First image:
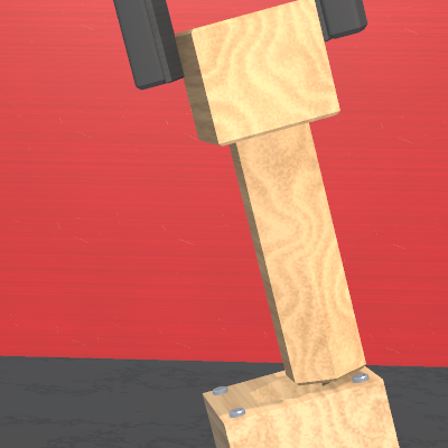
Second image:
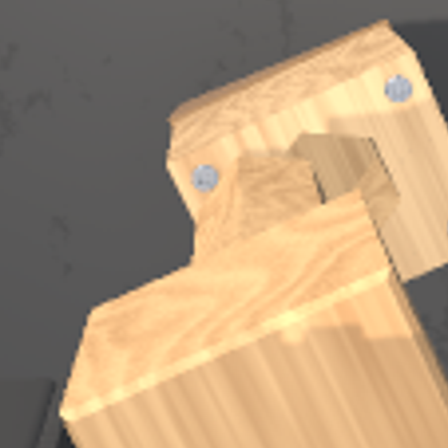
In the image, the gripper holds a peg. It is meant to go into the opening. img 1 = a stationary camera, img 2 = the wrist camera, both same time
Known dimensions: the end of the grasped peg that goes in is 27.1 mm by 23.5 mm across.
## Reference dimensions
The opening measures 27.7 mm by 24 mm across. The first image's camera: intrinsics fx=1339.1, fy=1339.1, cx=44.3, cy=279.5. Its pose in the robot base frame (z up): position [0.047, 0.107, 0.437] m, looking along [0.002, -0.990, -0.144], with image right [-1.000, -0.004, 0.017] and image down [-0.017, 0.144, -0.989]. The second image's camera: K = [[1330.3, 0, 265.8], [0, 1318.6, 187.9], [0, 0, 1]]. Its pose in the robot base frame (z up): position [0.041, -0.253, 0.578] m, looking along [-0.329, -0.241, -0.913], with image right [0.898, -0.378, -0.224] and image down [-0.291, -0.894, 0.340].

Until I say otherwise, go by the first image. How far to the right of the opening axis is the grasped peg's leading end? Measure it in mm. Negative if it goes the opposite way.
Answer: 13

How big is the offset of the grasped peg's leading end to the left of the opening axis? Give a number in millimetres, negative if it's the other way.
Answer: -13

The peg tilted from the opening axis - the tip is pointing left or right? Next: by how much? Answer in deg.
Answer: 0 degrees

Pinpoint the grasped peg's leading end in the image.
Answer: (326, 372)

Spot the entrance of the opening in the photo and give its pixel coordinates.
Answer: (289, 387)

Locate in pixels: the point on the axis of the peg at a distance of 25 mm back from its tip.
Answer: (308, 299)

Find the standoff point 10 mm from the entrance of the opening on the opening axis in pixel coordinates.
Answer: (281, 358)

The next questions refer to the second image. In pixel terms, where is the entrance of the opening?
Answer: (330, 195)

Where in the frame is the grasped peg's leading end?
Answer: (268, 215)

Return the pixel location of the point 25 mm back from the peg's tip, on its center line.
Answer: (272, 251)

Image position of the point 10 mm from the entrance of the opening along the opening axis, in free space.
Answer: (335, 207)

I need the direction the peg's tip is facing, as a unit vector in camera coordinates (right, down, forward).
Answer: [-0.03, -0.23, 0.97]

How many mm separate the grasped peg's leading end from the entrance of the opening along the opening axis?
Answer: 2 mm

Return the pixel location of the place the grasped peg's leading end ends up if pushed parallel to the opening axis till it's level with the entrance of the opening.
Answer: (267, 212)

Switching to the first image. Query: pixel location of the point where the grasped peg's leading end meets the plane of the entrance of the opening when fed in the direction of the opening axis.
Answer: (327, 378)

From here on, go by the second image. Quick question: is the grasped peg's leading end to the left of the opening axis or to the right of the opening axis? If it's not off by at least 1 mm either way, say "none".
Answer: left
